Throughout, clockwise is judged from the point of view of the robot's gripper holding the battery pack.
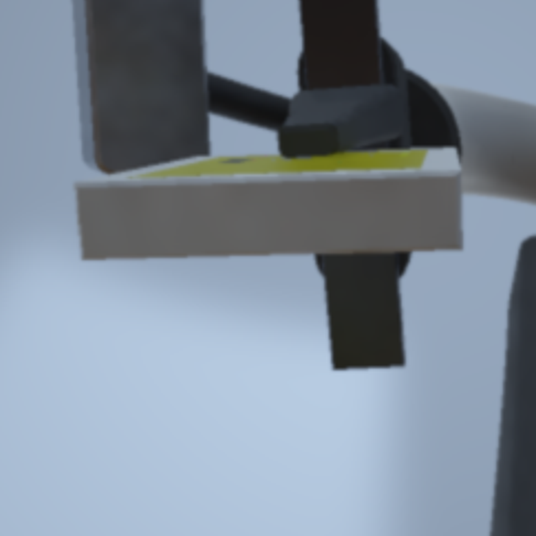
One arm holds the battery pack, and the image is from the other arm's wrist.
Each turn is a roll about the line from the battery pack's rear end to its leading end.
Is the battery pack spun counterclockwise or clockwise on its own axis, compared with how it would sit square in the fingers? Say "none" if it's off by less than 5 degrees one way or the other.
none
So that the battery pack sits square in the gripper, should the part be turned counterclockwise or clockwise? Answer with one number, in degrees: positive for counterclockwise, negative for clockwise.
-2
